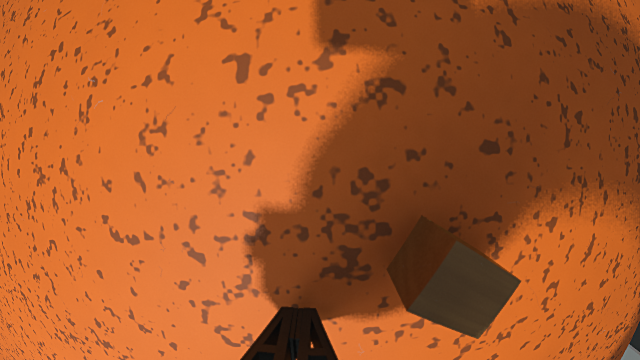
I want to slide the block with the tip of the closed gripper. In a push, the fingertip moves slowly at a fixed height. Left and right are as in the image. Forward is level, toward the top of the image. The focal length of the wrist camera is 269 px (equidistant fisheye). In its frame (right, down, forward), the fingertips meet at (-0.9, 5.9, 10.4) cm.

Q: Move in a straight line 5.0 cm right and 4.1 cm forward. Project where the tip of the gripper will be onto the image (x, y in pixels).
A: (425, 226)

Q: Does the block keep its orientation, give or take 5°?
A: No.

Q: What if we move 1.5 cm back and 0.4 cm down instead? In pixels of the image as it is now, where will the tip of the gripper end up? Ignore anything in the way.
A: (300, 339)

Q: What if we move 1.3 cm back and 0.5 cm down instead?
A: (301, 334)

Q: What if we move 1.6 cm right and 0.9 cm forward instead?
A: (337, 303)
